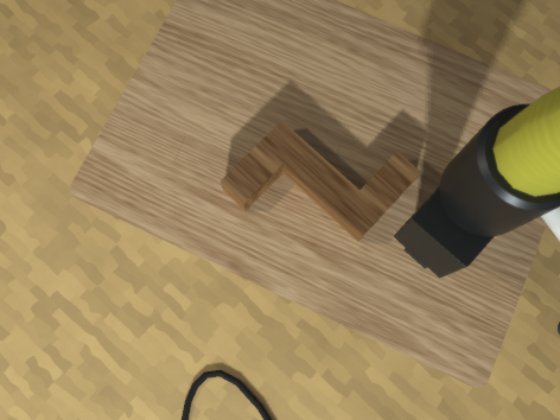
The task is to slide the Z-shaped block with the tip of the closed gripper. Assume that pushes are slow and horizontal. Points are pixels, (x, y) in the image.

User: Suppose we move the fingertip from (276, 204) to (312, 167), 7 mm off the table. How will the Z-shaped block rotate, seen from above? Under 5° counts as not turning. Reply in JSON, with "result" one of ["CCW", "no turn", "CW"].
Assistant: {"result": "CW"}
